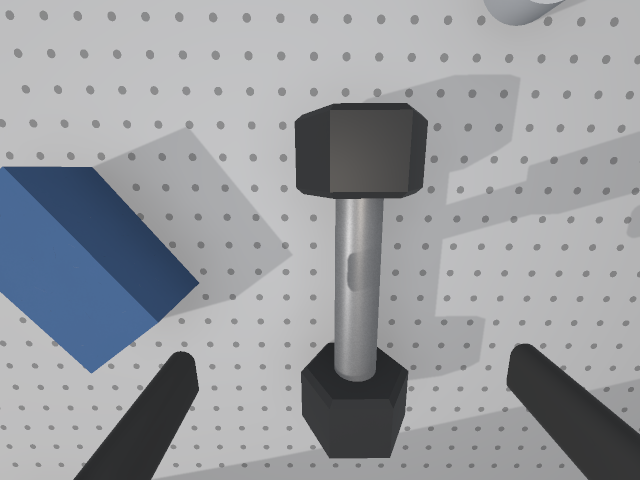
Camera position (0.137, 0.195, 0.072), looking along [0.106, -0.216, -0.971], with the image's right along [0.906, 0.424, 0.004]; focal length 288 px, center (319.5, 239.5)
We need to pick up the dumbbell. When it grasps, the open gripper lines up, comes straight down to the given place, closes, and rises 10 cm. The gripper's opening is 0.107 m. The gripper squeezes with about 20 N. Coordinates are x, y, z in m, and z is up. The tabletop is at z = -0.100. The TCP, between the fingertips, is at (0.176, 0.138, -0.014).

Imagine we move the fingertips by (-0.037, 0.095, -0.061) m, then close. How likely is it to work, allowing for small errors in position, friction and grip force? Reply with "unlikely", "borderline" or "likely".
unlikely

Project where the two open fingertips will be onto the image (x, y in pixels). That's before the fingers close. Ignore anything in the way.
(243, 96) and (472, 91)
